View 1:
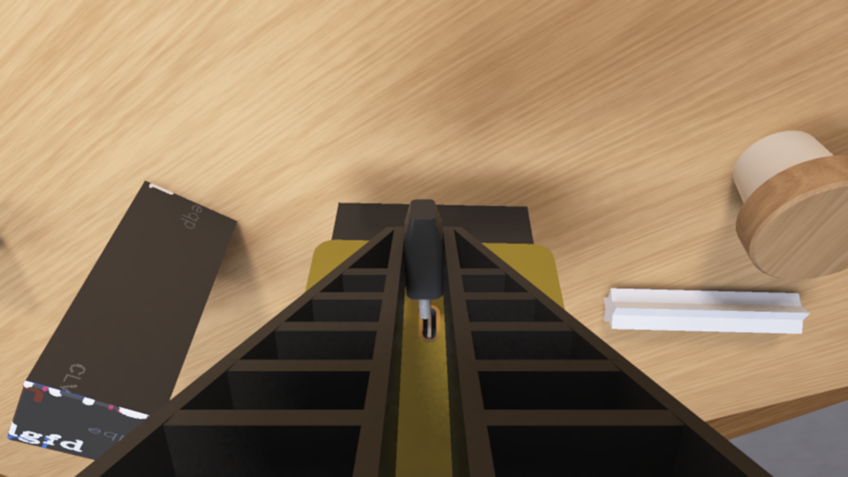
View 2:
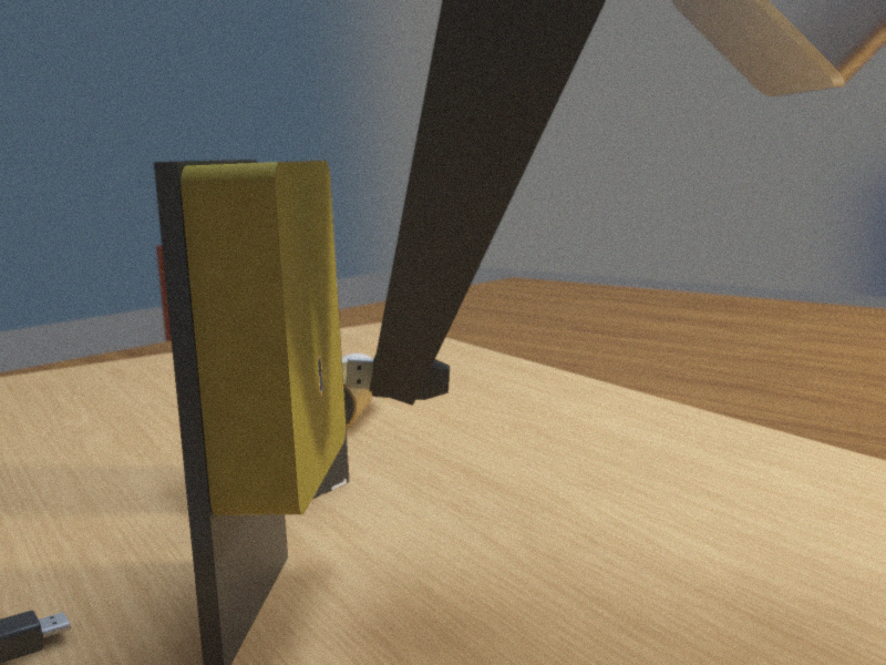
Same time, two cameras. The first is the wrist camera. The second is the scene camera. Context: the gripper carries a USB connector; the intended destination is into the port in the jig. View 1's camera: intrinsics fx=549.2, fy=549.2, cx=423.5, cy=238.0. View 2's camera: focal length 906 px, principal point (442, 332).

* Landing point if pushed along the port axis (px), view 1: (424, 324)
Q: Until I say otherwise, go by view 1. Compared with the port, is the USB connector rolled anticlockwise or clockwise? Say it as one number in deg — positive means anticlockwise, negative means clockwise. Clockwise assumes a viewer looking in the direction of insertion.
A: +1.0
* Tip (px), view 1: (425, 305)
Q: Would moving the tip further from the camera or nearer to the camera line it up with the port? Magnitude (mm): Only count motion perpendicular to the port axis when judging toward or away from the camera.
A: Further, 0.3 mm
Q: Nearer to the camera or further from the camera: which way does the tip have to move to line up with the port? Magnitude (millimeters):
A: Further, 0.3 mm
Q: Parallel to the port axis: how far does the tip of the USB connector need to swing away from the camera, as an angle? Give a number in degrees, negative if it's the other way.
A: +5.7
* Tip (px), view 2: (347, 372)
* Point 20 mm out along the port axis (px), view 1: (431, 265)
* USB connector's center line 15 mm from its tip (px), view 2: (404, 376)
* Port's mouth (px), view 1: (429, 323)
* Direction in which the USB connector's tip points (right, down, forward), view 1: [0.02, 0.77, 0.63]
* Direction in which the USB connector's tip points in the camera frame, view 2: [-1.00, -0.06, 0.02]
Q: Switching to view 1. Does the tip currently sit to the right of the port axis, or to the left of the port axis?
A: Left
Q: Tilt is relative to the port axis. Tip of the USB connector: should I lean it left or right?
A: Left.
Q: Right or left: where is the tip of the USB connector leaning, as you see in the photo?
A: right
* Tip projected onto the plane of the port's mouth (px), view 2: (321, 373)
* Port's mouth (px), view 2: (320, 375)
